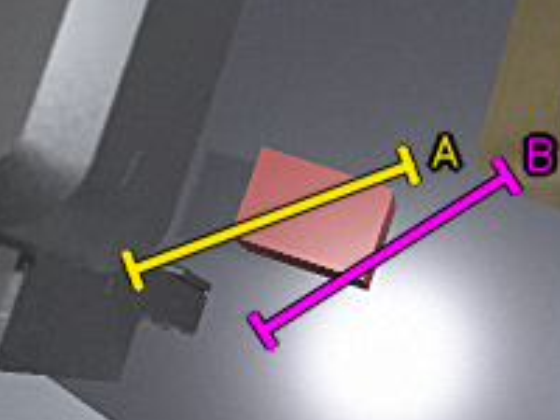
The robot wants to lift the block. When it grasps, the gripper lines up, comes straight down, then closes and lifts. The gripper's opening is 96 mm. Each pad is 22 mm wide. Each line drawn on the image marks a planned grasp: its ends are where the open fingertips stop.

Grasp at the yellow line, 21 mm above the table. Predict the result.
It's held firmly, and lifts cleanly.
